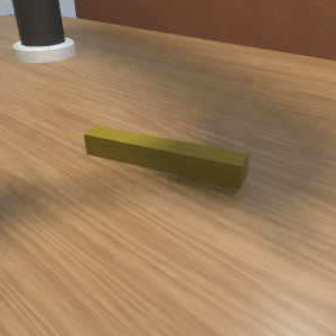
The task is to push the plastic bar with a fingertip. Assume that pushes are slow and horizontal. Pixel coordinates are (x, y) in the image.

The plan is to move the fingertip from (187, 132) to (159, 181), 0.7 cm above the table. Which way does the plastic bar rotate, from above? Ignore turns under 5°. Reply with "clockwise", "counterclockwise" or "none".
clockwise
